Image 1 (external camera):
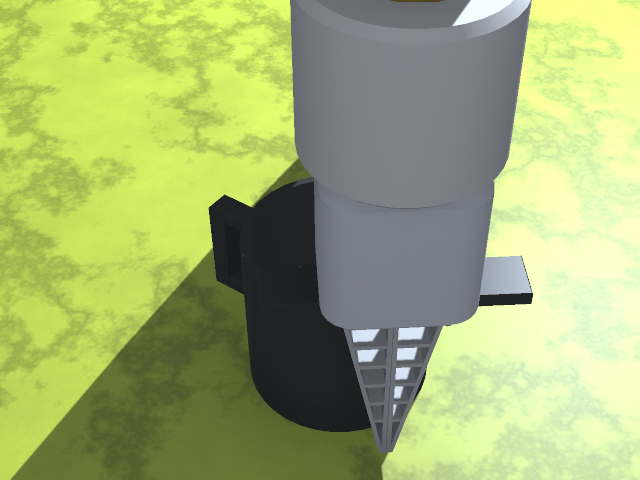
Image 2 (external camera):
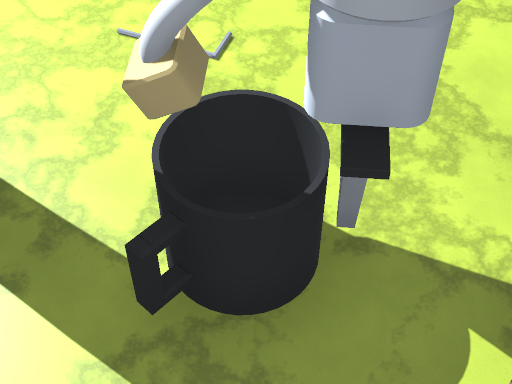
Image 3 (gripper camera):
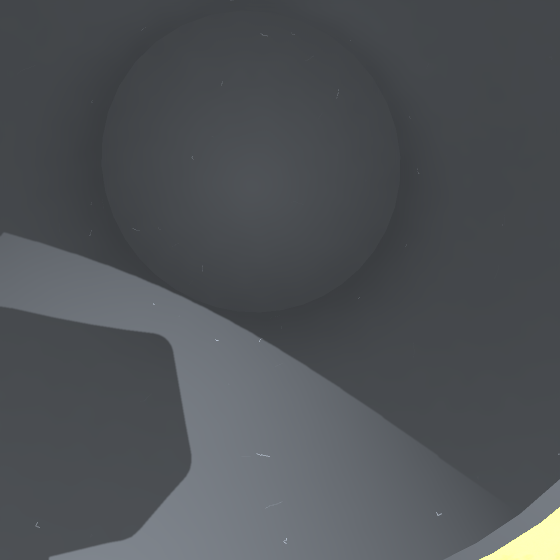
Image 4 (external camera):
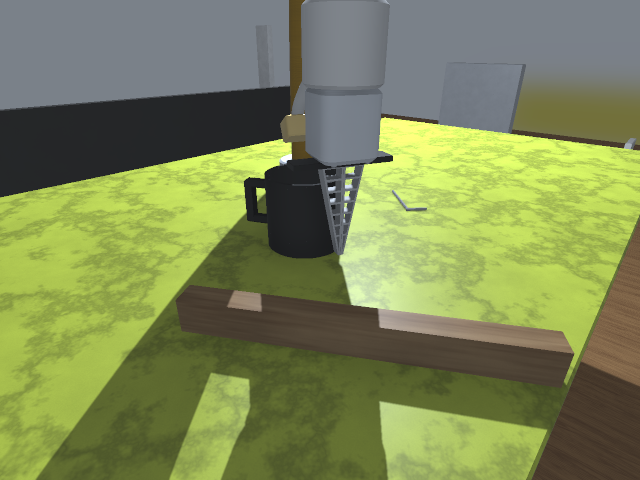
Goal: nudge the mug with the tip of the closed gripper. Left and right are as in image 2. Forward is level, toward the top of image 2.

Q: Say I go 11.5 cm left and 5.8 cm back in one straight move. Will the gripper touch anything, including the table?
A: Yes.
